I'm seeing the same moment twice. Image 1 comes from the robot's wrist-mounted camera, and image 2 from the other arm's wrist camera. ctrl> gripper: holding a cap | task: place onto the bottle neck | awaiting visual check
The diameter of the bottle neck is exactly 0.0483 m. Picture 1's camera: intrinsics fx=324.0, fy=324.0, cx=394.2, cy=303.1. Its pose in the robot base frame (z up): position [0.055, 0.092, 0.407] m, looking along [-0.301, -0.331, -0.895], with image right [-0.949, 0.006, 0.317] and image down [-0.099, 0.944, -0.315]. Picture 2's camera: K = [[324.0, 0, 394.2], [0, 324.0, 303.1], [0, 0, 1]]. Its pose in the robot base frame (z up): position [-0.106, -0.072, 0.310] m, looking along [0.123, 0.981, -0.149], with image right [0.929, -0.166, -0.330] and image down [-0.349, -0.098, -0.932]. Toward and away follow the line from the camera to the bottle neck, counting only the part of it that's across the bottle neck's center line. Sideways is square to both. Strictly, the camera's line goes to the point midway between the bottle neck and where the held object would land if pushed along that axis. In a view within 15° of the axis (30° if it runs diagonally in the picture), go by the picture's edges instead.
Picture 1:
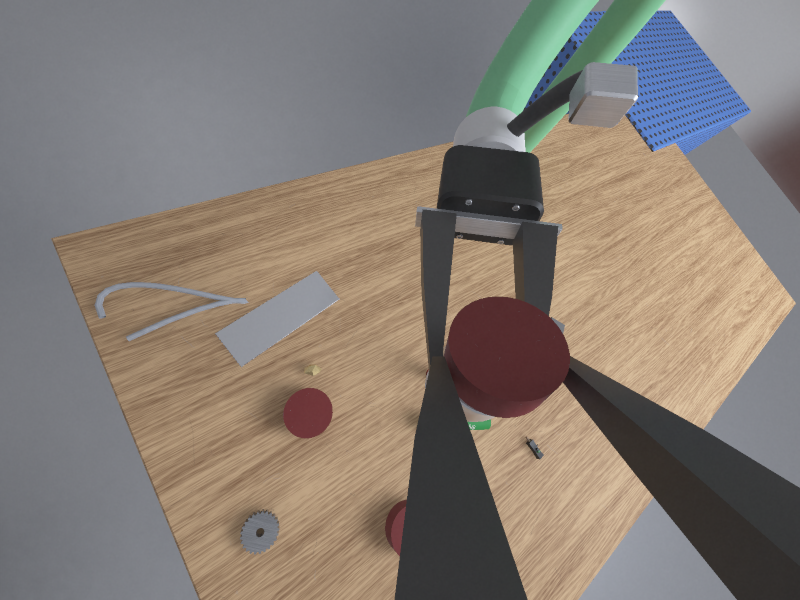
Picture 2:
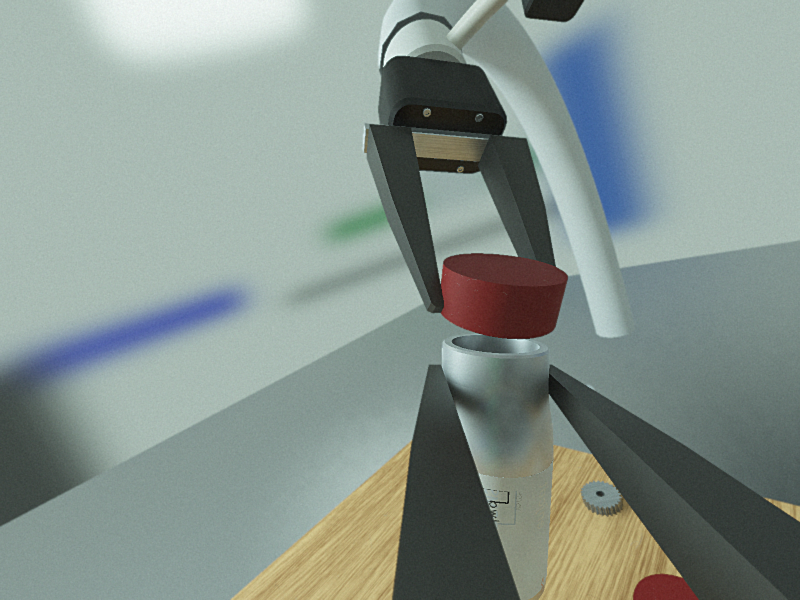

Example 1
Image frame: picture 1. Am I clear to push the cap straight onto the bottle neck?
No. Swing the cap's rear end 14 degrees down in the image and 8 degrees towards the camera, pivoting on its leading end. Then guide it straight on.
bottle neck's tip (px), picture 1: (488, 368)
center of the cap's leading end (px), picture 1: (496, 364)
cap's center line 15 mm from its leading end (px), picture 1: (503, 350)
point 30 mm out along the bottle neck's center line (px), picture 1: (504, 359)
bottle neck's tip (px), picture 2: (493, 343)
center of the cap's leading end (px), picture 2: (494, 312)
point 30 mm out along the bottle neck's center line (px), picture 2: (496, 279)
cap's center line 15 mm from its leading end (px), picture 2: (499, 282)
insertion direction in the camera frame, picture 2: [-0.01, 1.00, 0.10]
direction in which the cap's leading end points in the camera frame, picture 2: [-0.05, 0.93, 0.37]
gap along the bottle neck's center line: 14 mm
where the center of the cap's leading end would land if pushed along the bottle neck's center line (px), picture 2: (493, 343)
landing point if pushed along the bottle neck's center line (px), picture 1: (488, 368)
